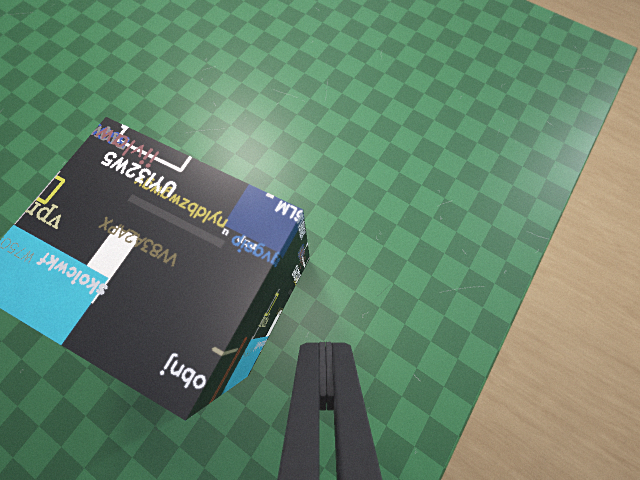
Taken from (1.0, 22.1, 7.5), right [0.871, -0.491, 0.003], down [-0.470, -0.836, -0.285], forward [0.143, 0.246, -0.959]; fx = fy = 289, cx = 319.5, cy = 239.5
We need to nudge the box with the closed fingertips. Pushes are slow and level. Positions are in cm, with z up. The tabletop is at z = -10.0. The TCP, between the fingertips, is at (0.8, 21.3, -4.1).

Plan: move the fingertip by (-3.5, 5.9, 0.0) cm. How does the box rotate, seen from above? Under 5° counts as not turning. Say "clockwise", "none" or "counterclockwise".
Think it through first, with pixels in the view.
The push goes from (325, 348) to (181, 260).
In the view, it goes mostly left.
The center of mass is at (188, 267). Projected to the push's height, it's at (169, 258).
The push's line passes through the center of mass.
Pushing left, through the center of mass, slides it with almost no turn.
Answer: none

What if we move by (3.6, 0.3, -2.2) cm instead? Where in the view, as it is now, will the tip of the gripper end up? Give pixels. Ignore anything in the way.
(386, 299)

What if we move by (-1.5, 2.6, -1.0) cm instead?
(263, 307)

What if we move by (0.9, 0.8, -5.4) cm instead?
(329, 320)

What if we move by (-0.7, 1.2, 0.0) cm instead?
(294, 329)
